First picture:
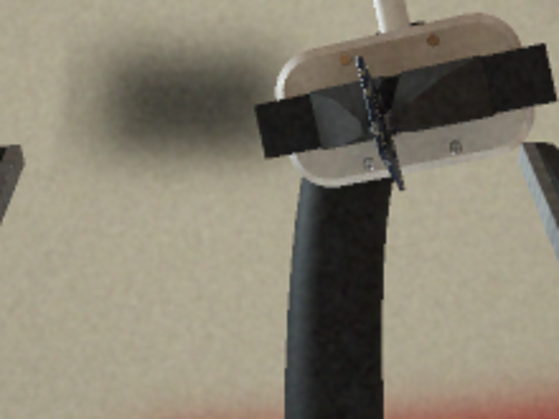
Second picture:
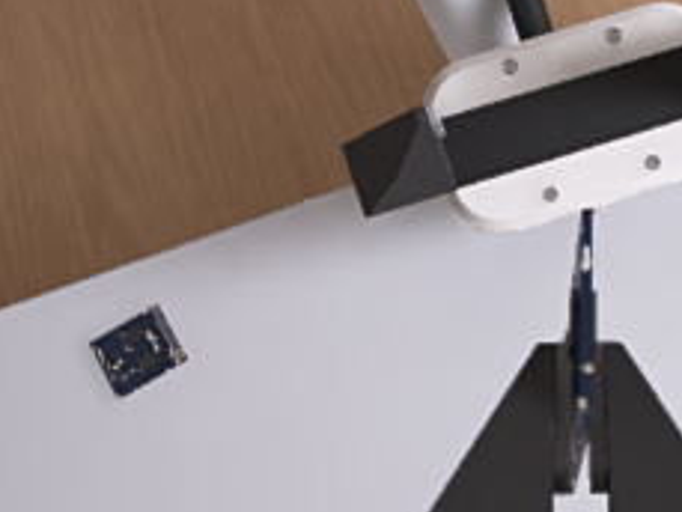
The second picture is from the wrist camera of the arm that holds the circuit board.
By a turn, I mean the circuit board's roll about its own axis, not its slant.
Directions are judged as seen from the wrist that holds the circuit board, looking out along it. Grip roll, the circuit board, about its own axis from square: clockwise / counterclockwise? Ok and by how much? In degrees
clockwise, 4°

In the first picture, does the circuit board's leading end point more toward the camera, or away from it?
toward

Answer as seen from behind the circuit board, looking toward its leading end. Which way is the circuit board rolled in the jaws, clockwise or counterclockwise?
clockwise
